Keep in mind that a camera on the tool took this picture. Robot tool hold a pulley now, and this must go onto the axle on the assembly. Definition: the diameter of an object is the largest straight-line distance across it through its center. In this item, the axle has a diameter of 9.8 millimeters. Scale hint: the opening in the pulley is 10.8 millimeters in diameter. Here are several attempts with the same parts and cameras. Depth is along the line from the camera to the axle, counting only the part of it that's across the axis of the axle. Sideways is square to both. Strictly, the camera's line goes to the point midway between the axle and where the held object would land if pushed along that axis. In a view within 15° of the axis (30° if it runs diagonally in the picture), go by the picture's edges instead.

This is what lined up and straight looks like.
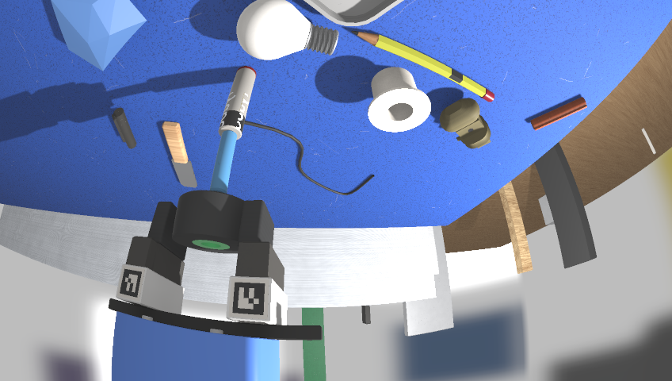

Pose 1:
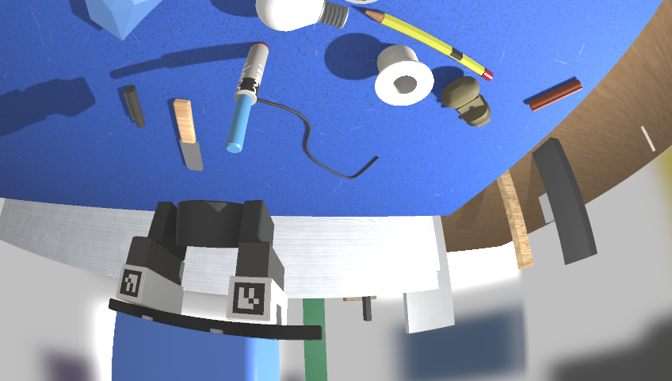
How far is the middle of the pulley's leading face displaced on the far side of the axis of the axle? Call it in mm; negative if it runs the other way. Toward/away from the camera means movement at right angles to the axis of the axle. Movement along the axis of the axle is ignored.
7
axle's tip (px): (233, 149)
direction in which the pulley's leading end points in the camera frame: [-0.02, -0.98, 0.18]
